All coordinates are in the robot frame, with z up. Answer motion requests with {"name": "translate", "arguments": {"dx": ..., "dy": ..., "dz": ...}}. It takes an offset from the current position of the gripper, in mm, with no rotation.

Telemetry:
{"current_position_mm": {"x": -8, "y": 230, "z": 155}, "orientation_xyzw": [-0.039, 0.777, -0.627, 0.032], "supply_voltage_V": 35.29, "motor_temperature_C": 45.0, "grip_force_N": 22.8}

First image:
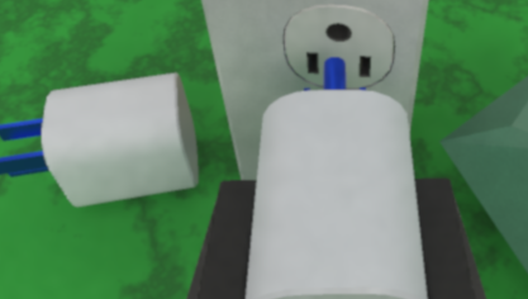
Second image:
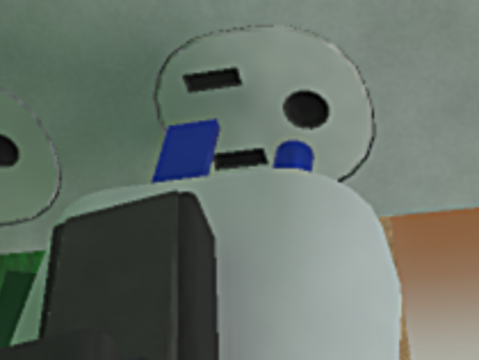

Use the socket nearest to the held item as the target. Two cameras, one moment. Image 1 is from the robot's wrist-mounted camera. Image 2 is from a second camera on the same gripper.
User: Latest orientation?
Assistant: [-0.039, 0.777, -0.627, 0.032]

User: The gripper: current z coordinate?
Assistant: 155
